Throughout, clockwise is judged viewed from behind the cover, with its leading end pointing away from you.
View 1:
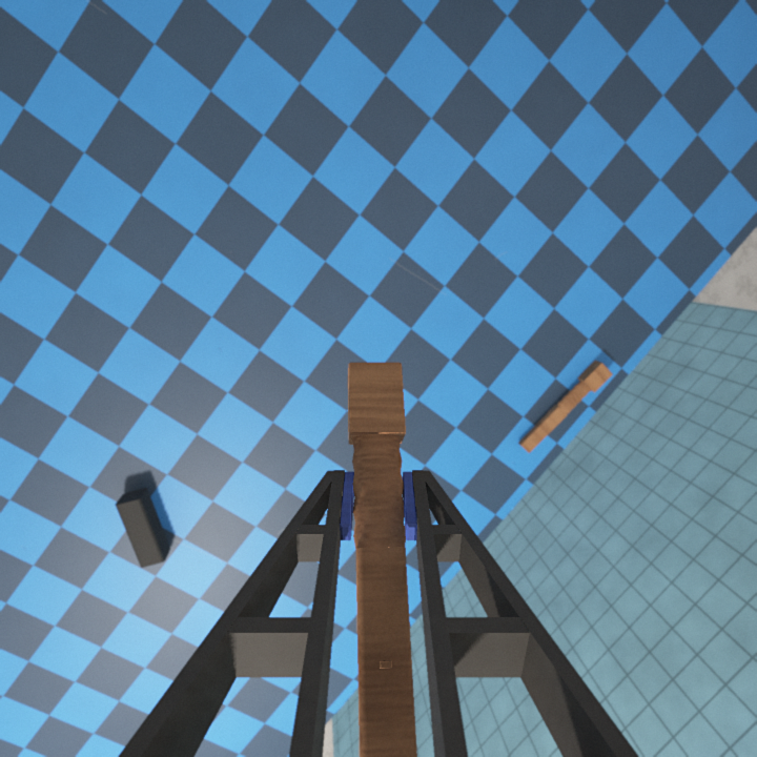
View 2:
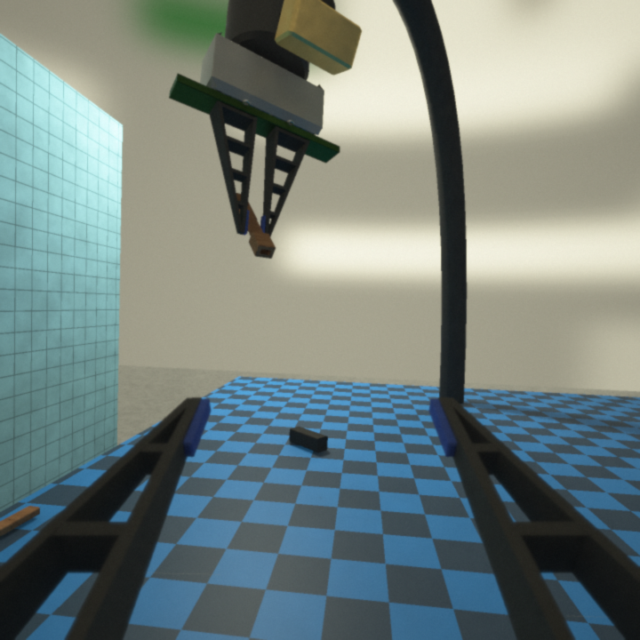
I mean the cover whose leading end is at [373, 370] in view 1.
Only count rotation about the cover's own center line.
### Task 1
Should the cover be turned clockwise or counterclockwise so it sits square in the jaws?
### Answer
Counterclockwise
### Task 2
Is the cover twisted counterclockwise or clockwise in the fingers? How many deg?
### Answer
Clockwise, 5 degrees
